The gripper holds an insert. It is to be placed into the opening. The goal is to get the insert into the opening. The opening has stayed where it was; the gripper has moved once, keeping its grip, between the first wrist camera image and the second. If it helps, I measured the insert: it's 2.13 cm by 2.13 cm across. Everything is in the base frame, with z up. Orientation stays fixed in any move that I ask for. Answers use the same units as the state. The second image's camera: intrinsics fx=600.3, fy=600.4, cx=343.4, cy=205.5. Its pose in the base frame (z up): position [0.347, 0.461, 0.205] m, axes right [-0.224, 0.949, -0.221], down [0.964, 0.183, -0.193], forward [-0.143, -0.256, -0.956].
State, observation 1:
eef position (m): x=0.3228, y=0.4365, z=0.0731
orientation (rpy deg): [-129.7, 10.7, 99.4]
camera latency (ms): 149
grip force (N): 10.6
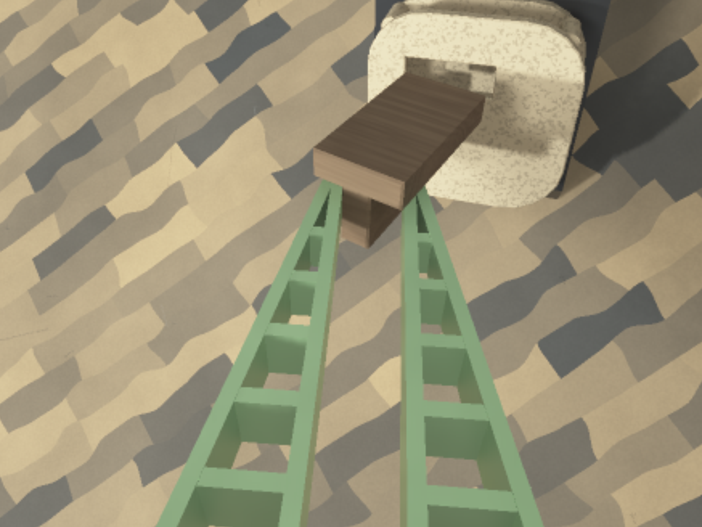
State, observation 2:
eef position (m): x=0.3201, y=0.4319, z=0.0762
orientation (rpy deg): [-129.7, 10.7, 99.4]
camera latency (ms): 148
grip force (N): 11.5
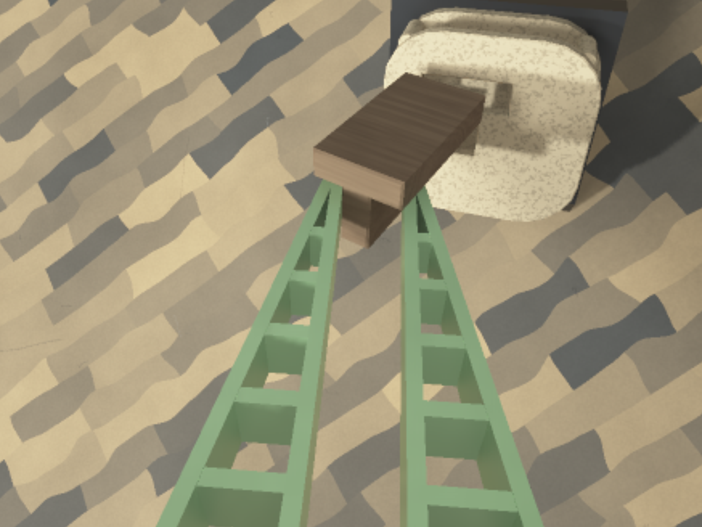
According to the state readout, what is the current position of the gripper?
x=0.3201, y=0.4319, z=0.0762
